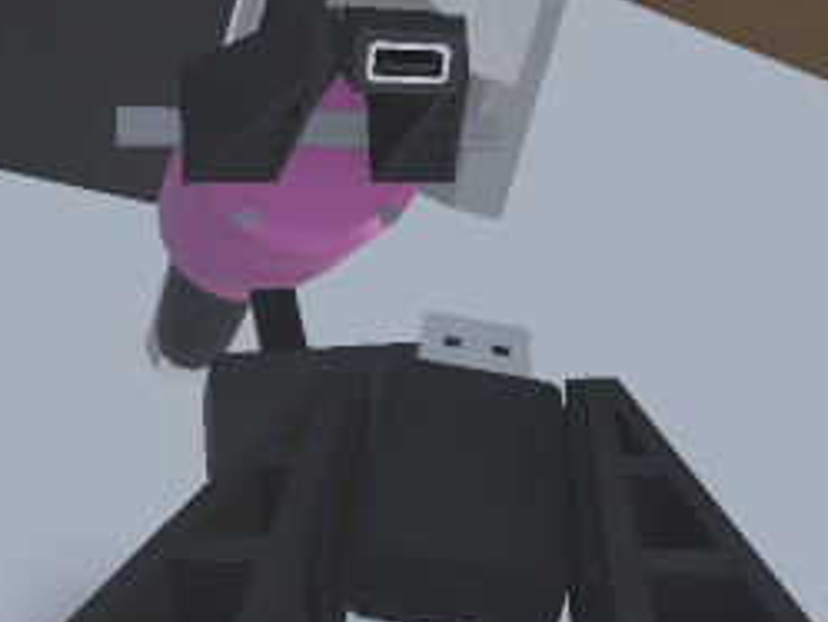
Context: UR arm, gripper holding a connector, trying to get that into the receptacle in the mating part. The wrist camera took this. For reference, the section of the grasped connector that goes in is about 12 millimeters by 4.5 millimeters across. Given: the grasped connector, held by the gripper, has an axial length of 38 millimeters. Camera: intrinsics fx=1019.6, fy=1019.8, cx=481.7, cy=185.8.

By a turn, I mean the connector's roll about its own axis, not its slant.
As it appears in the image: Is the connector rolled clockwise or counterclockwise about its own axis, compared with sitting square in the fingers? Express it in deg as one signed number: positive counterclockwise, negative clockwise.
-10.6
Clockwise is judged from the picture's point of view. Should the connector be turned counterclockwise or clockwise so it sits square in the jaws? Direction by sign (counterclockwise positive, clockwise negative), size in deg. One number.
+10.6
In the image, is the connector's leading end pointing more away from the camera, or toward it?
Away
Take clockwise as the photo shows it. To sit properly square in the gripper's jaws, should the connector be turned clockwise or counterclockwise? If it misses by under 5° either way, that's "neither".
Counterclockwise
